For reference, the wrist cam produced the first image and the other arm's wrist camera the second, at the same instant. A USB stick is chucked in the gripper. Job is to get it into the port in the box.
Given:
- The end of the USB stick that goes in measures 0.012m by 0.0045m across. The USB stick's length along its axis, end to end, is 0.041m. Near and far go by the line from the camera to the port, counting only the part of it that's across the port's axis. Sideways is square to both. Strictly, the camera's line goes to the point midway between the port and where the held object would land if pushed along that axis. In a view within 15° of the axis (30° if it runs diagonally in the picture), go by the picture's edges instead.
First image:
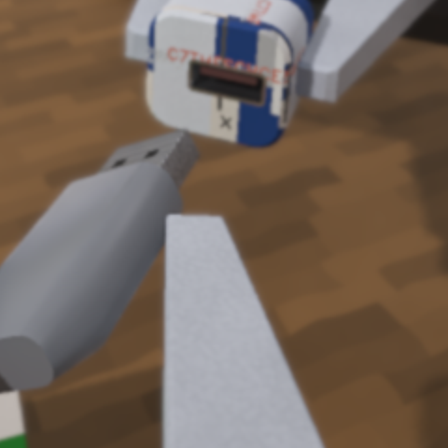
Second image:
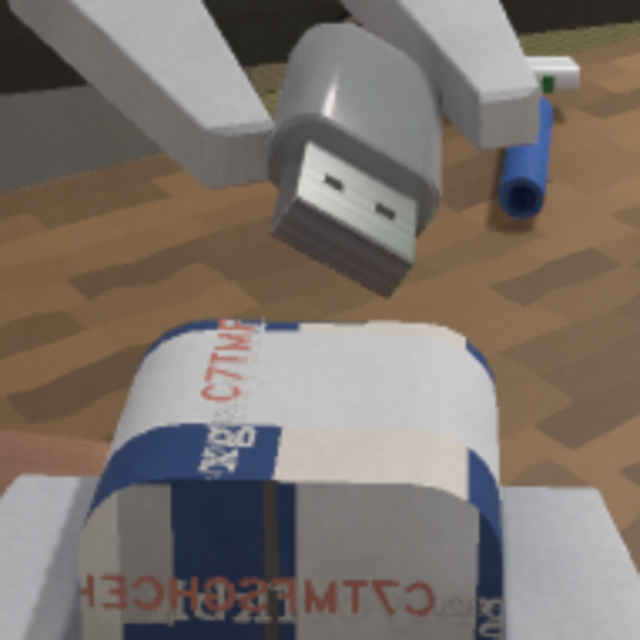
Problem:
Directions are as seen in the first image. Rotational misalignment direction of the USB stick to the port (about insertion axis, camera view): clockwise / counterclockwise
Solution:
counterclockwise

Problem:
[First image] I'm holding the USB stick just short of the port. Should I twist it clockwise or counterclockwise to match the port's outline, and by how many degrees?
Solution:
Clockwise, 31 degrees.
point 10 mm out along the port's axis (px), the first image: (207, 112)
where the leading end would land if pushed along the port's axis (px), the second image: (316, 428)
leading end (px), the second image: (341, 249)
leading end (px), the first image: (158, 151)

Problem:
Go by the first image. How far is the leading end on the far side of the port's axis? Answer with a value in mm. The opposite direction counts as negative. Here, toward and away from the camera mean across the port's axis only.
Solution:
-0.8

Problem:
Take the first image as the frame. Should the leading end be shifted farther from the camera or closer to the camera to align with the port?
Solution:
farther
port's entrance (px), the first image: (226, 82)
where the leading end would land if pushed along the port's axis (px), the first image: (215, 69)
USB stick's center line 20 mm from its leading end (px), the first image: (96, 237)

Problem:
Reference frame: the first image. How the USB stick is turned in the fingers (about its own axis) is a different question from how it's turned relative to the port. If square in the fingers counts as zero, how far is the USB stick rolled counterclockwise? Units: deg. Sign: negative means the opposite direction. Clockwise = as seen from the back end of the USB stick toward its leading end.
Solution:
+30

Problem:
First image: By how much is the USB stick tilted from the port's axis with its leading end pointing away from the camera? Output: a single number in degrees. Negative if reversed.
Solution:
+1

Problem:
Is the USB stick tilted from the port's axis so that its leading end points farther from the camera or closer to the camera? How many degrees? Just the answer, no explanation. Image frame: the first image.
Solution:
1° farther

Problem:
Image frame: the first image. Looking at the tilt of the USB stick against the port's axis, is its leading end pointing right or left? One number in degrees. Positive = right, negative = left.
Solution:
+1

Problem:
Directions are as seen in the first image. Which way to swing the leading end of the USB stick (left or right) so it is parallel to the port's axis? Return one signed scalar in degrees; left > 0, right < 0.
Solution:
+1
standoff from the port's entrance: 25.6 mm
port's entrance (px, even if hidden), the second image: (287, 451)
